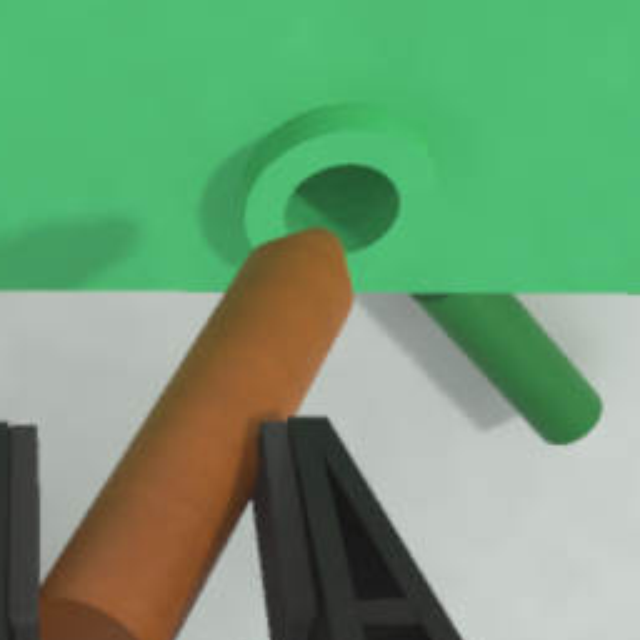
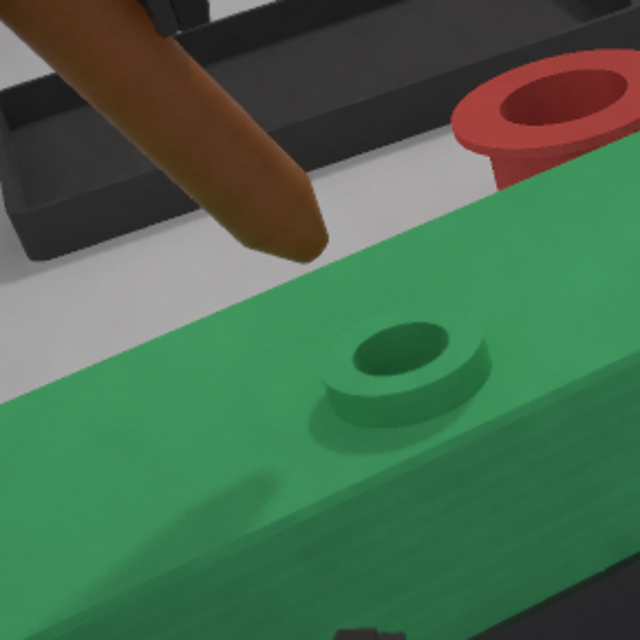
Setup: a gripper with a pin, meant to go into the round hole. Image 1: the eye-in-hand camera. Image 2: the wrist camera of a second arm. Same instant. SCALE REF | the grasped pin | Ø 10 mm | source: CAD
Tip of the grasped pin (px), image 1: [320, 247]
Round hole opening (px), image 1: [341, 210]
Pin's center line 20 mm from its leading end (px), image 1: [238, 388]
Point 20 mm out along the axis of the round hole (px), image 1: [372, 355]
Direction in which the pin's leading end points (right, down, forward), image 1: [0.44, -0.65, 0.62]
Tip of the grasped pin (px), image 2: [313, 248]
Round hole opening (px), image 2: [400, 348]
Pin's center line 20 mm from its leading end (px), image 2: [176, 114]
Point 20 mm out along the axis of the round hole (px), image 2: [349, 179]
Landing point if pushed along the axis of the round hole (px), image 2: [346, 346]
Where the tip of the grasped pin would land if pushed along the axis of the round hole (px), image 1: [304, 163]

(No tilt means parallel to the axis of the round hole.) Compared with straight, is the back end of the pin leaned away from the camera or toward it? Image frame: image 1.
Toward the camera

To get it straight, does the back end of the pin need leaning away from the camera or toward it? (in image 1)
Away from the camera

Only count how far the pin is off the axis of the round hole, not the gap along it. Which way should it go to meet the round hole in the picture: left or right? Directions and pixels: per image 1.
Right

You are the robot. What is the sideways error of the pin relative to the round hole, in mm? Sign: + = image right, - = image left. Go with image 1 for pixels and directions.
-2.6 mm

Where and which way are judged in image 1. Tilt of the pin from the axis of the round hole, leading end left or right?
Right

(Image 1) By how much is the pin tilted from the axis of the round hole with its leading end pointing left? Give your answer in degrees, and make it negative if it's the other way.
-25

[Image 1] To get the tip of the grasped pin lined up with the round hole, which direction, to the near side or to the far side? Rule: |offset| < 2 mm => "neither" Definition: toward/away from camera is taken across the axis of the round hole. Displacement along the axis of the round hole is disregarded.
Far side

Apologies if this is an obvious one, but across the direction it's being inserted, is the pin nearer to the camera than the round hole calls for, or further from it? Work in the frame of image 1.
nearer
